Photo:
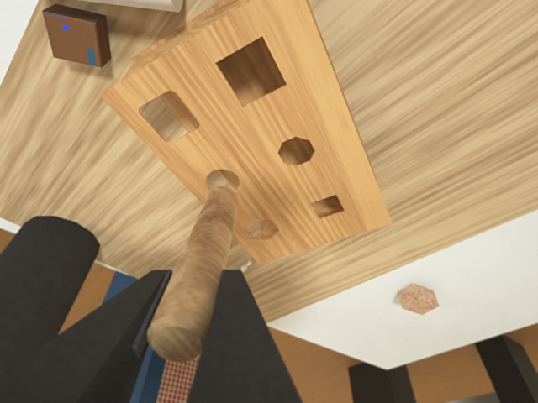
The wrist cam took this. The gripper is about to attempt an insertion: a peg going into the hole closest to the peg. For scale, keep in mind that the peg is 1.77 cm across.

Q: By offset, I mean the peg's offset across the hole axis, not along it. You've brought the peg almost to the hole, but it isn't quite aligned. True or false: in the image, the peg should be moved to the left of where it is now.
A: True
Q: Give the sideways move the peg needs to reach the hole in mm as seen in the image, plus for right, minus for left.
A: -2 mm
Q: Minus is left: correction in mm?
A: -2 mm
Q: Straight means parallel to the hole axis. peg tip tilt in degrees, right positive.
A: 4
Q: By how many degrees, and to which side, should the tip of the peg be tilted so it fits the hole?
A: 4° to the left
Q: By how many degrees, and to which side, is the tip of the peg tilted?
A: 4° to the right
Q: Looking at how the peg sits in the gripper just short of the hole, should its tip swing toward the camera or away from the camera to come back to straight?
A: Its tip should swing 19° toward the camera.
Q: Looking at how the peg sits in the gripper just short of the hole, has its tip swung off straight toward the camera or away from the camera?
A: Its tip has swung 19° away from the camera.
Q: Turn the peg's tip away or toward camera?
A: toward
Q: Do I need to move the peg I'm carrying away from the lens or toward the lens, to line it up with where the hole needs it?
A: I need to move it away from the lens.
